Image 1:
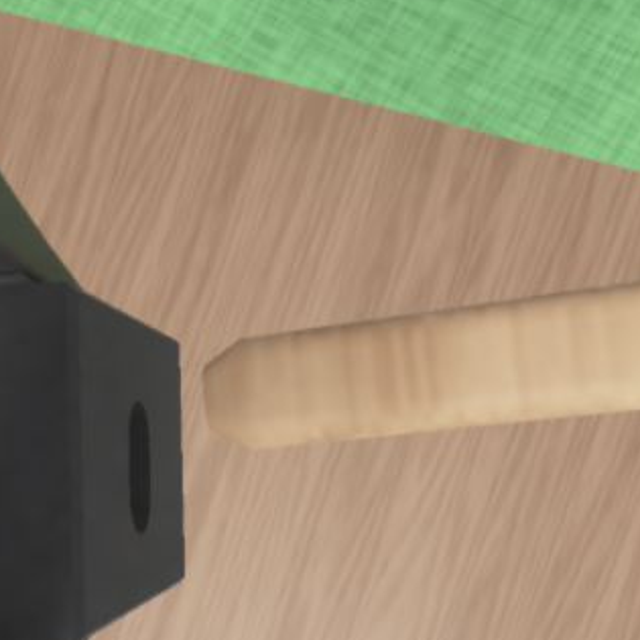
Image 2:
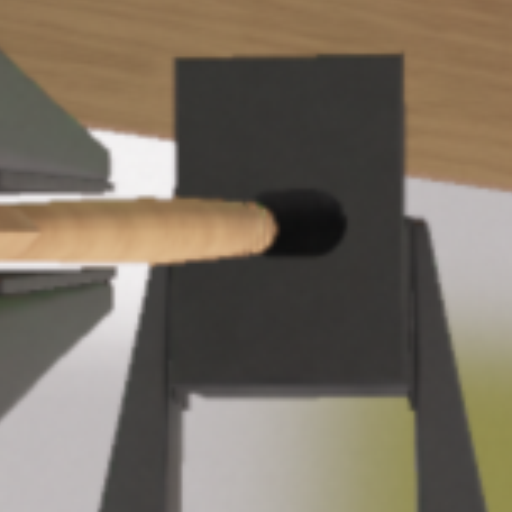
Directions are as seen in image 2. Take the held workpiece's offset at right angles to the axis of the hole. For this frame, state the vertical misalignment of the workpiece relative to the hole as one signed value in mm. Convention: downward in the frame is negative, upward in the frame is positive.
-1.7 mm
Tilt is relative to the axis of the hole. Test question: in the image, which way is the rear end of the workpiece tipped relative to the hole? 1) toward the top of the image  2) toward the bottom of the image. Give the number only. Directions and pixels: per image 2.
2
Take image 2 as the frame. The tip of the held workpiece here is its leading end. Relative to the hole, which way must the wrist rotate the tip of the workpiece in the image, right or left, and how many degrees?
Left, 4 degrees
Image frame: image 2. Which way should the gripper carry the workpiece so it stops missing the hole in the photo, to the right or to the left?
It should carry it to the right.
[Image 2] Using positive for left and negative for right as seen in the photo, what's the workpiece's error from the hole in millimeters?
+6.8 mm
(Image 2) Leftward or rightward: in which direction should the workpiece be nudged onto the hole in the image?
Rightward
